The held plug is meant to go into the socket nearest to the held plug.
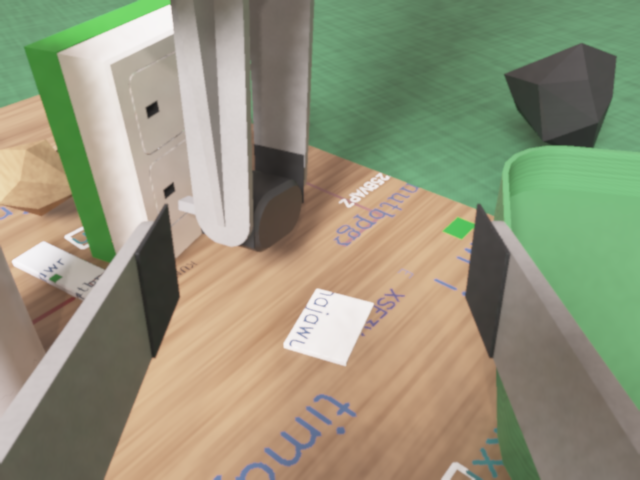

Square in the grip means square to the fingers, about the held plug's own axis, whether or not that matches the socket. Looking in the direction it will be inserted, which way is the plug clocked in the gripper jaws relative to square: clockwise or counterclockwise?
Clockwise

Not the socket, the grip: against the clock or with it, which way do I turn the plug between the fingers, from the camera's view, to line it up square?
against

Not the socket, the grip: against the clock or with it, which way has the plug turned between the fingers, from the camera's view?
with

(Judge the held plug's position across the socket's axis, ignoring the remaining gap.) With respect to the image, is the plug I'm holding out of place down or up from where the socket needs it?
down

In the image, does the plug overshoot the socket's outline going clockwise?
Yes.

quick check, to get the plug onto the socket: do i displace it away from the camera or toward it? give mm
away from the camera, 2.1 mm

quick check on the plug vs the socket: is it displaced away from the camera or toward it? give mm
toward the camera, 2.1 mm
